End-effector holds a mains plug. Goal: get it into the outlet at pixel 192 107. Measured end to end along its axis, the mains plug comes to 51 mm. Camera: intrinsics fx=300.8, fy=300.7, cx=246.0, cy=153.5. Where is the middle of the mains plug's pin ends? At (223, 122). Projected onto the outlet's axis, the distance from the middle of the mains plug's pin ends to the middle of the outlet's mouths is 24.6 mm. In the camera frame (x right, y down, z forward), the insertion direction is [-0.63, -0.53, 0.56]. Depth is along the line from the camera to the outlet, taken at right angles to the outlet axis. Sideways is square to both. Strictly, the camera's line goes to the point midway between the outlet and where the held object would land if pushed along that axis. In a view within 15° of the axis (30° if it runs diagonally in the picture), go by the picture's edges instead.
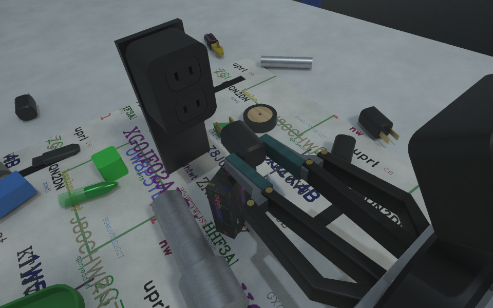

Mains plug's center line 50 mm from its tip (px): (254, 157)
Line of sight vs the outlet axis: 42 degrees
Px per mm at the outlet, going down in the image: 1.2
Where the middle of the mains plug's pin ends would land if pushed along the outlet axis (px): (206, 108)
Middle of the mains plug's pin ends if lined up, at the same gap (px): (208, 120)
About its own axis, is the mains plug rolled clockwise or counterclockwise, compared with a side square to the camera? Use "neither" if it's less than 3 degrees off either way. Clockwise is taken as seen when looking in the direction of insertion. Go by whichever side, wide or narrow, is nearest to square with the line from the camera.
Clockwise
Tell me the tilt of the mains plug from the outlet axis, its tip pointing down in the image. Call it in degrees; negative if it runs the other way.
-7
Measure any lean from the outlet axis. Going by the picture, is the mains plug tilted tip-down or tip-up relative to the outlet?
tip-up
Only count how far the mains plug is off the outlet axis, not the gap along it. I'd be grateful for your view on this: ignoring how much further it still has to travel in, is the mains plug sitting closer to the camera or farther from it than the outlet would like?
farther
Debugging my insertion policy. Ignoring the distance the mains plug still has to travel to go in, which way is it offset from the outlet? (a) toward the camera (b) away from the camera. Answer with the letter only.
b
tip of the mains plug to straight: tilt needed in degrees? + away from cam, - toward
-4°
